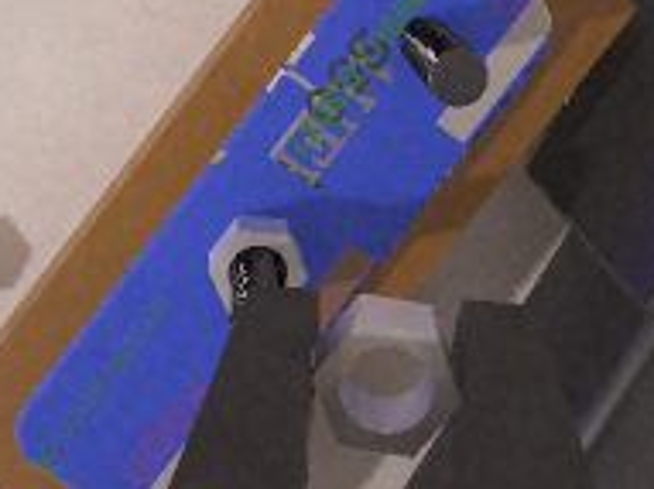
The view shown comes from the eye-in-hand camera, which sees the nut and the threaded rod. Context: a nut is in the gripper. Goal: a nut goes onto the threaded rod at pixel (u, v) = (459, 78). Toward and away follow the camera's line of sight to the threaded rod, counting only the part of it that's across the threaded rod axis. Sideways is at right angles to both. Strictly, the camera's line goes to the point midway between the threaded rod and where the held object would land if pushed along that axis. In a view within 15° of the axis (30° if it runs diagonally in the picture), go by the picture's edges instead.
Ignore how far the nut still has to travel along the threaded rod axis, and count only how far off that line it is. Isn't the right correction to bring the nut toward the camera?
Yes
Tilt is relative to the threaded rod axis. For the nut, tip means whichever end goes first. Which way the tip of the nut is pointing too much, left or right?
It points too much to the right.
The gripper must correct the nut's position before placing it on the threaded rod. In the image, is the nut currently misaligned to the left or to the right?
To the left
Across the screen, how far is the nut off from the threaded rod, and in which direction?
22 mm to the left
